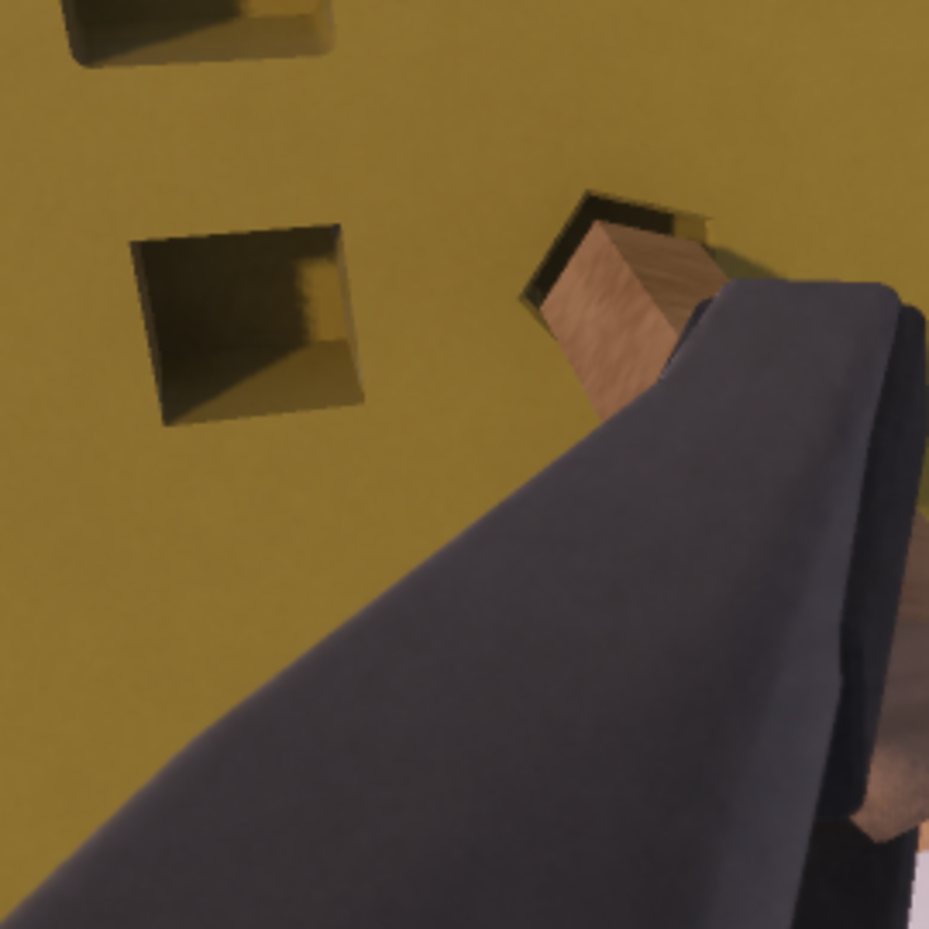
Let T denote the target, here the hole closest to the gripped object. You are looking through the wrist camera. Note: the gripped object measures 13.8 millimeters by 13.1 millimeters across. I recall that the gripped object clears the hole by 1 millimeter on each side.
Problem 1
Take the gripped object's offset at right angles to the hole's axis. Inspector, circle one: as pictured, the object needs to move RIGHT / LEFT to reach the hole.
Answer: Right

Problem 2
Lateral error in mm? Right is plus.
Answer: -0.9 mm

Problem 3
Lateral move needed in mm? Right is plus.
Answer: 0.9 mm

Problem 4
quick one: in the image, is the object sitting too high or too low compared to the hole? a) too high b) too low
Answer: a
